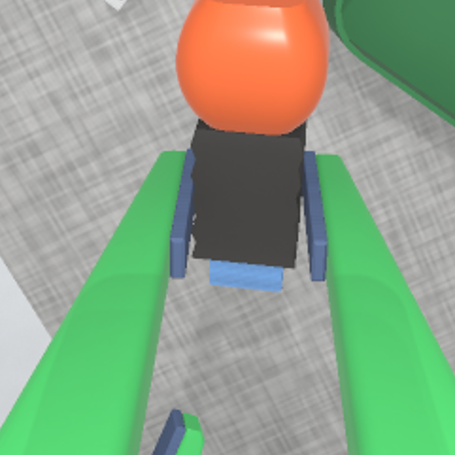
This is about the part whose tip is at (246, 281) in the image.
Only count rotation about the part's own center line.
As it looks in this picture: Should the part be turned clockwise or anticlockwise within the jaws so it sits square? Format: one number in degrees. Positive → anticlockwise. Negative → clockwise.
6.2
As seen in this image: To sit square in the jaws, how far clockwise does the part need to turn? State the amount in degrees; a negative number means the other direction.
-6.2
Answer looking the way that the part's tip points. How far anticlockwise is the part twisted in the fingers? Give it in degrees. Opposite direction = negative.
-6.2
